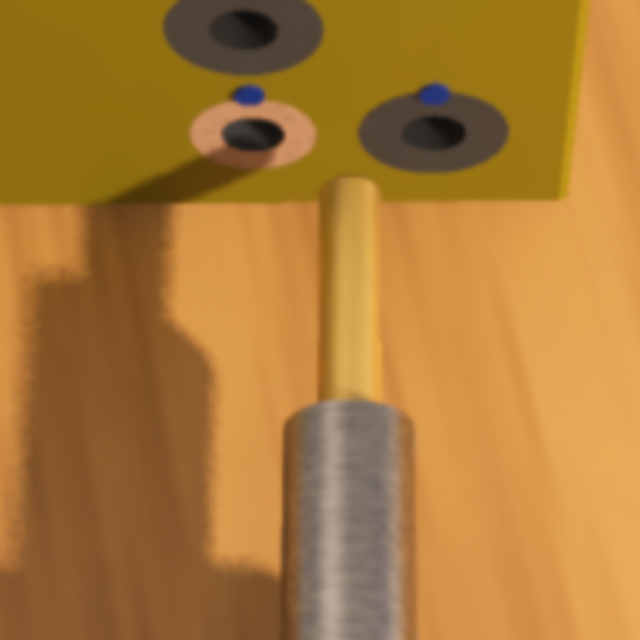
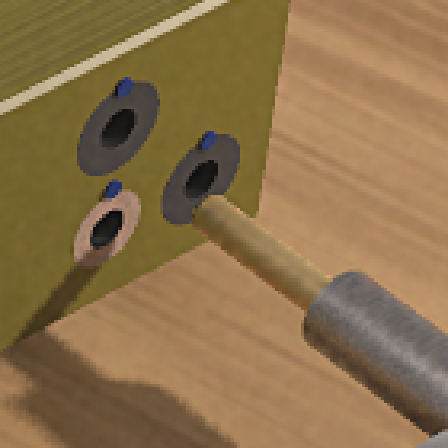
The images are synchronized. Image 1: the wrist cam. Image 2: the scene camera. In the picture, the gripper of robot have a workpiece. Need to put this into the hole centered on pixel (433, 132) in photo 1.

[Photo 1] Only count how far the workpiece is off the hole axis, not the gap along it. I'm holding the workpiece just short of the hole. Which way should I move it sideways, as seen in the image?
Right.

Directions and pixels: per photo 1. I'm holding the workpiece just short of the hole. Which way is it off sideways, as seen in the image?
Left.

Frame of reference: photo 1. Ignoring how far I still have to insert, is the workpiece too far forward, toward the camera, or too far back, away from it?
It's too far forward.

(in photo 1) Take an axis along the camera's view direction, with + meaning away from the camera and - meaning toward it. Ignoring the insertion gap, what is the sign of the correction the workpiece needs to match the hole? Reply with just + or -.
+

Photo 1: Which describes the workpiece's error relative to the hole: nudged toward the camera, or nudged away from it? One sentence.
It's nudged toward the camera.
